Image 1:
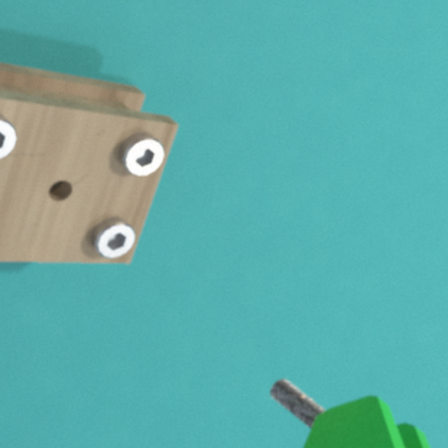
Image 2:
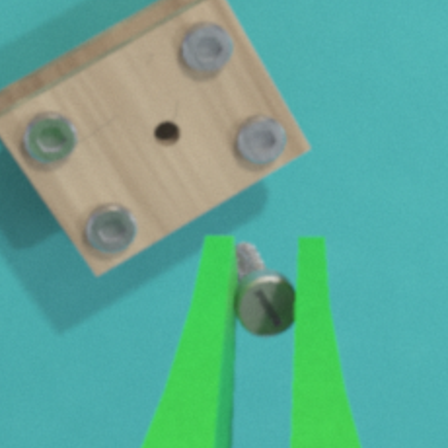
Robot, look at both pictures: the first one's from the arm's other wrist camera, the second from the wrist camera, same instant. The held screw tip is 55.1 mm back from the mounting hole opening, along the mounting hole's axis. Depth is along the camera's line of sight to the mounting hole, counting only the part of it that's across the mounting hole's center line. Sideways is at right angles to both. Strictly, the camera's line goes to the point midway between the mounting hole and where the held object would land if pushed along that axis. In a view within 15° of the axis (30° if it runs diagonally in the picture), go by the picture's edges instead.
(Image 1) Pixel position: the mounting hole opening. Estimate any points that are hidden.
(60, 190)
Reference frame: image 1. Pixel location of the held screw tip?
(278, 388)
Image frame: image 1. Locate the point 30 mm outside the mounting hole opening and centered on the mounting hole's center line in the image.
(161, 298)
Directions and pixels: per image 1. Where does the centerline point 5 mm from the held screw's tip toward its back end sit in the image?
(302, 407)
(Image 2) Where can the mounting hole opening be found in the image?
(167, 133)
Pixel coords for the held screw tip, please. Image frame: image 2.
(243, 256)
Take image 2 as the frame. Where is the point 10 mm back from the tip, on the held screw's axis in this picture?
(256, 283)
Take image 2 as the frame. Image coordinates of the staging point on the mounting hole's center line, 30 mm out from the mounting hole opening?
(202, 204)
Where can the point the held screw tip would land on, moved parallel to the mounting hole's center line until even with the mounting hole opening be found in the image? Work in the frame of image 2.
(166, 112)
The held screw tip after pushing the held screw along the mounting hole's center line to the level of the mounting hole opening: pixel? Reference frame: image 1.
(73, 176)
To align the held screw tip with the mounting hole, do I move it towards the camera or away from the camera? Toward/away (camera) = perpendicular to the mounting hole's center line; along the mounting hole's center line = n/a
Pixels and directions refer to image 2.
Away
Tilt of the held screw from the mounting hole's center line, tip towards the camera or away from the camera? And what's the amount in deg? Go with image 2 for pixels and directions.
7° away
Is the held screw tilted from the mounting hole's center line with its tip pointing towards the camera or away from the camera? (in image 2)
Away
